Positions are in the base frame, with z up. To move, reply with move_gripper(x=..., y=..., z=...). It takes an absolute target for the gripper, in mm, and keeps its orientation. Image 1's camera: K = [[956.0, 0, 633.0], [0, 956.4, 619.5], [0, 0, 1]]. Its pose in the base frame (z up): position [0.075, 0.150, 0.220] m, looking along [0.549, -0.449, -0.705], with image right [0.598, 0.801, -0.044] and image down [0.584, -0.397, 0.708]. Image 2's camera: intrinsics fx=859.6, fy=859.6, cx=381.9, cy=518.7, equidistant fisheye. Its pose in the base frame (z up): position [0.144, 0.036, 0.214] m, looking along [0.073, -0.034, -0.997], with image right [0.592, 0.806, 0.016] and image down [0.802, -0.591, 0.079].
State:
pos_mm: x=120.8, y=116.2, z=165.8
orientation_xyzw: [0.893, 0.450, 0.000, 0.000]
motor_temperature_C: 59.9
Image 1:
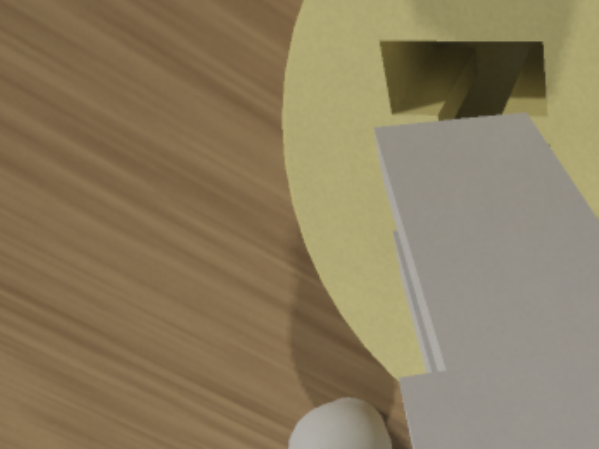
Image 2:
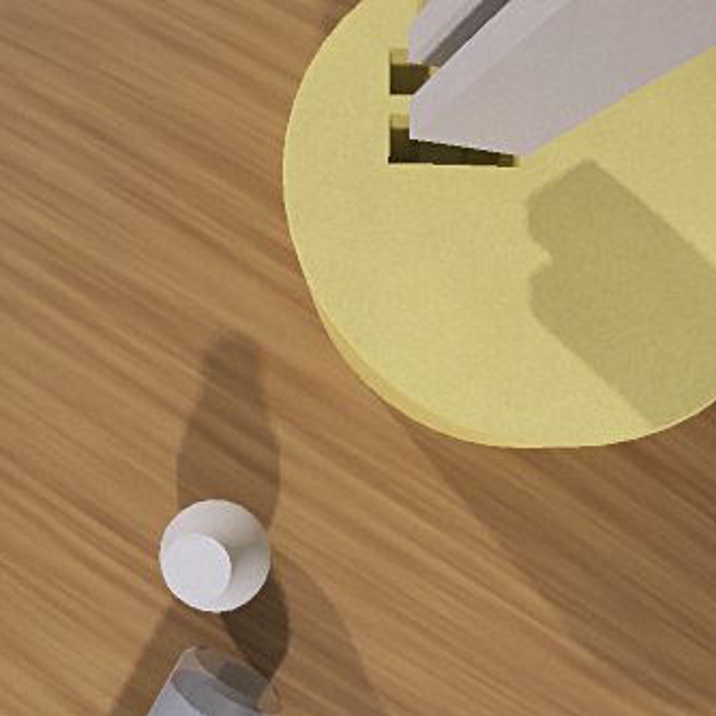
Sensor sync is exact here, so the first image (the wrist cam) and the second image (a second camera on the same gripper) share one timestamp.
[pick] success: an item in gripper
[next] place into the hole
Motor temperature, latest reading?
59.9 C

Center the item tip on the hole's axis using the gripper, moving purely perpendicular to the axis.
move_gripper(x=117.1, y=118.3, z=165.8)
